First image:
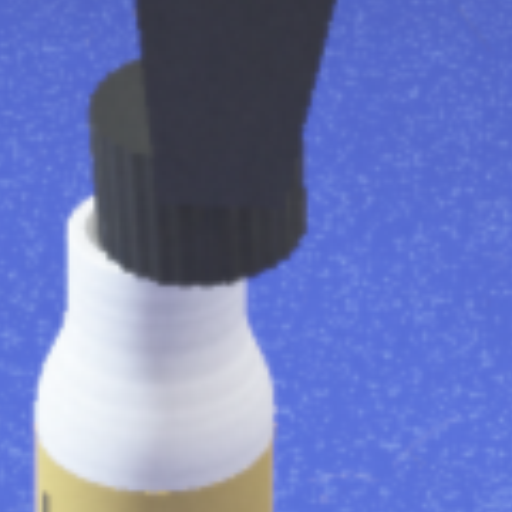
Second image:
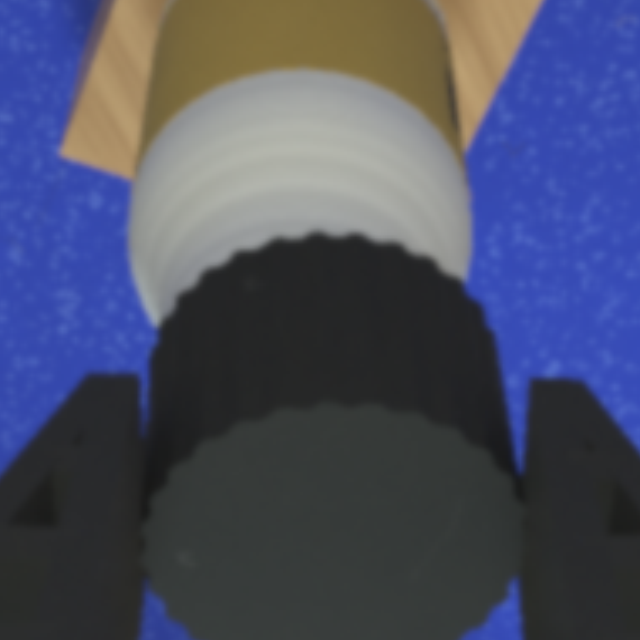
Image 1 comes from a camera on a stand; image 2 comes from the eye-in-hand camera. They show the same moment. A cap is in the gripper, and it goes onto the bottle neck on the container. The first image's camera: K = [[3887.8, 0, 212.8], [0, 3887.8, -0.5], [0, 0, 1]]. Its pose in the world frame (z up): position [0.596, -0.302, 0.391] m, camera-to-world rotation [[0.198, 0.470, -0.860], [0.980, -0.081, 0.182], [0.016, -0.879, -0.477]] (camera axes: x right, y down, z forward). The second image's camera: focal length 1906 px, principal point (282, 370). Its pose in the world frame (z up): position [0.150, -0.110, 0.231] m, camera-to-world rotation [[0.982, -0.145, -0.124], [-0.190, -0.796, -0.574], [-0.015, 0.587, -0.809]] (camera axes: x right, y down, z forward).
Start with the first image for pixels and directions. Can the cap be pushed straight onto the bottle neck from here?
Not yet. Tilt the cap's rear end 4° to the right and 2° further from the camera, pivoting on its leading end. Move the cap 6.4 mm to the left and 2.2 mm further from the camera. Then guide it straight on.
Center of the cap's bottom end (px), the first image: (202, 227)
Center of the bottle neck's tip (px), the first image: (157, 226)
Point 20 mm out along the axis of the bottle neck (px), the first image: (158, 105)
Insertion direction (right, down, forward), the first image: [-0.02, 0.88, 0.48]
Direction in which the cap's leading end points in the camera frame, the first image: [0.05, 0.86, 0.51]
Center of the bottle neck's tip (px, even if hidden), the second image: (296, 423)
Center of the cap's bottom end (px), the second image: (323, 374)
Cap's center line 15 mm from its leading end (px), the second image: (330, 493)
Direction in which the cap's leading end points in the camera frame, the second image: [-0.02, -0.64, 0.77]
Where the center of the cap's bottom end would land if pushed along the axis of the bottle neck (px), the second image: (323, 365)
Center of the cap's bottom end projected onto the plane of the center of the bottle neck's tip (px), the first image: (202, 235)

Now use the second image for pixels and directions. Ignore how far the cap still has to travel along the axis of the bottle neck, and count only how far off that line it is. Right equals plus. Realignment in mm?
-2.3 mm

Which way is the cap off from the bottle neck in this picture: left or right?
right

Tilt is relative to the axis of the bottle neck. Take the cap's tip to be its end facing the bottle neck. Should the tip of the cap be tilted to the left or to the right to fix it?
The tip should be tilted to the right.

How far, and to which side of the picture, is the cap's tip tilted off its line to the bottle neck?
2° to the left
